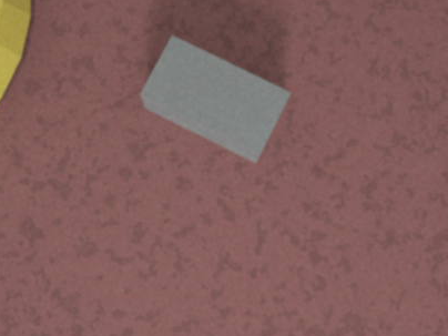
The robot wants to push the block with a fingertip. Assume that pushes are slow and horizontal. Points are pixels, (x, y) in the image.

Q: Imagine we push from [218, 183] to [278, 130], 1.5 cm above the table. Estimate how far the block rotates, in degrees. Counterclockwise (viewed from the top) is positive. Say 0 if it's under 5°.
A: 35
